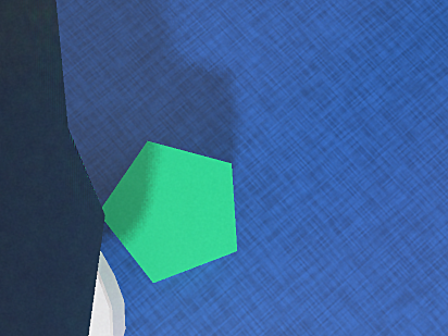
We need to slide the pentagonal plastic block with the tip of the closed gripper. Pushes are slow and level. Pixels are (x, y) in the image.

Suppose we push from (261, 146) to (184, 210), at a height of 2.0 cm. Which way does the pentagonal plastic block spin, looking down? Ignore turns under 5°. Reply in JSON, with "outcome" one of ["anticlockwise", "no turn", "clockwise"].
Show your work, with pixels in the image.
In the image, it goes mostly left.
The center of mass is at (173, 217).
The push's line passes through the center of mass.
Pushing left, through the center of mass, slides it with almost no turn.
Answer: {"outcome": "no turn"}
